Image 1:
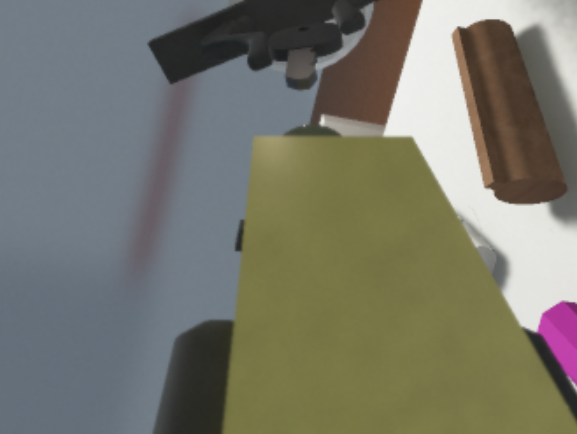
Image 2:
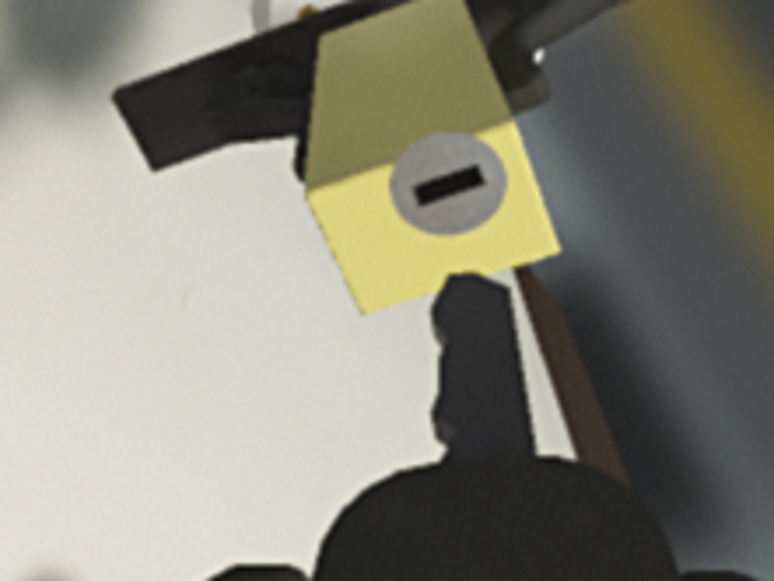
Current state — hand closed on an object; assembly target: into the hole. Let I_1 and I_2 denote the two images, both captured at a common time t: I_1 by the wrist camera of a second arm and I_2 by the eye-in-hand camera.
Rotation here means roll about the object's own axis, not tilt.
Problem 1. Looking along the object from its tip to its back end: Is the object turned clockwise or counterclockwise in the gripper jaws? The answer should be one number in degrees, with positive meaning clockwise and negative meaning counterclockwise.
13

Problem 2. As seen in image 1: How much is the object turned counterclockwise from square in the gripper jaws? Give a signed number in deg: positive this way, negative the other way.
-13

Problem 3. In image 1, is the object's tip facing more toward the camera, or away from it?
Toward
